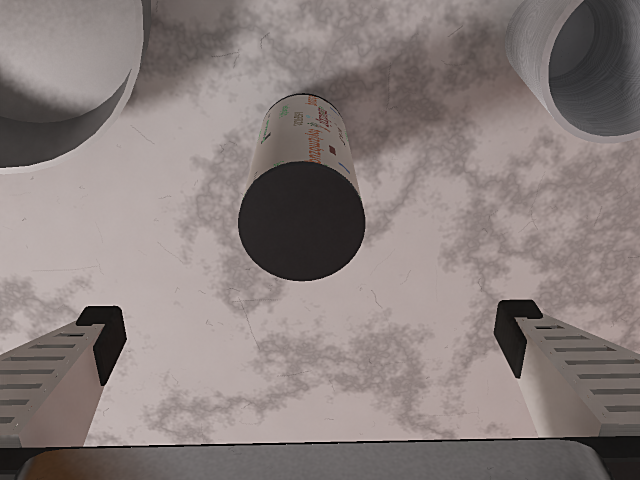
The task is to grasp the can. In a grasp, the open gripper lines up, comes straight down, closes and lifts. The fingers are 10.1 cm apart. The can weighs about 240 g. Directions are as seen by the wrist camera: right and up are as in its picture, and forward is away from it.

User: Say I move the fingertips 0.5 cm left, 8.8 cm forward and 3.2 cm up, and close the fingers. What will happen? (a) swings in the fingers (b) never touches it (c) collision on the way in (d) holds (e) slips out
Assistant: d

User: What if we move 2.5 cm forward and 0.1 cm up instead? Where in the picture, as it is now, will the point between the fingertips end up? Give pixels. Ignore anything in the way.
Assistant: [312, 307]

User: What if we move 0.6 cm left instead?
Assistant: [287, 320]

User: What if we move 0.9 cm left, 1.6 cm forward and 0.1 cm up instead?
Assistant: [281, 308]

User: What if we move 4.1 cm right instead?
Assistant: [460, 320]
